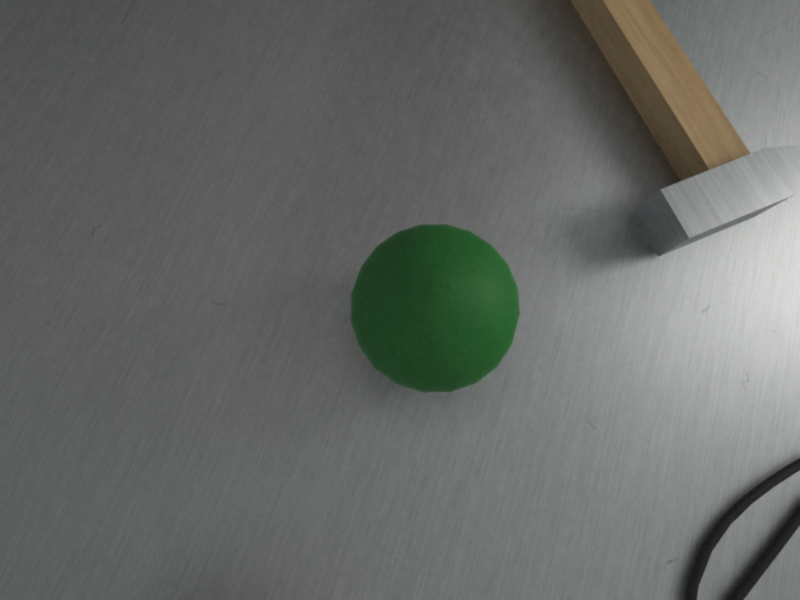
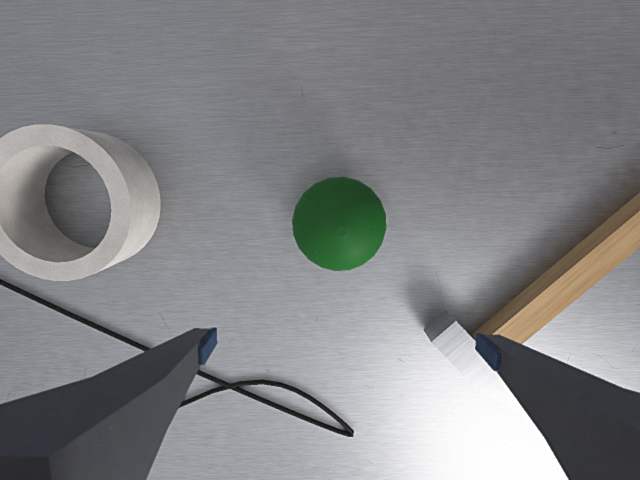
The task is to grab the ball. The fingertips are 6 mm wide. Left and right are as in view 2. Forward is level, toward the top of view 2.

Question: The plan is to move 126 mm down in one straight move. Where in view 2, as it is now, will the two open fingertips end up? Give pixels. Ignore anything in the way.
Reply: (265, 258) and (404, 261)

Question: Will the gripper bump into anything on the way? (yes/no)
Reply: no

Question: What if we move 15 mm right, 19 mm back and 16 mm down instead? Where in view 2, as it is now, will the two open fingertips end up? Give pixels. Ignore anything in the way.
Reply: (266, 363) and (493, 367)

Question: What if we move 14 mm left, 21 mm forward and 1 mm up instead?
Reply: (174, 280) and (440, 286)

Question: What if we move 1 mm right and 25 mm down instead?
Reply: (234, 311) and (454, 315)

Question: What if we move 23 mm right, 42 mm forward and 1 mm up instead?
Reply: (278, 221) and (551, 227)
